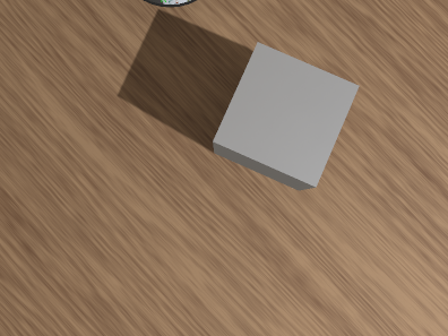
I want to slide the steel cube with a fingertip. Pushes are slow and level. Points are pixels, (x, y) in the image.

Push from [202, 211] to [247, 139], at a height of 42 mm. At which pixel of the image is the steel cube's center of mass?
[280, 122]

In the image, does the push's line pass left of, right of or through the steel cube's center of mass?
Left of it

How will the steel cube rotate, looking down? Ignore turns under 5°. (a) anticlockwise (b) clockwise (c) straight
b
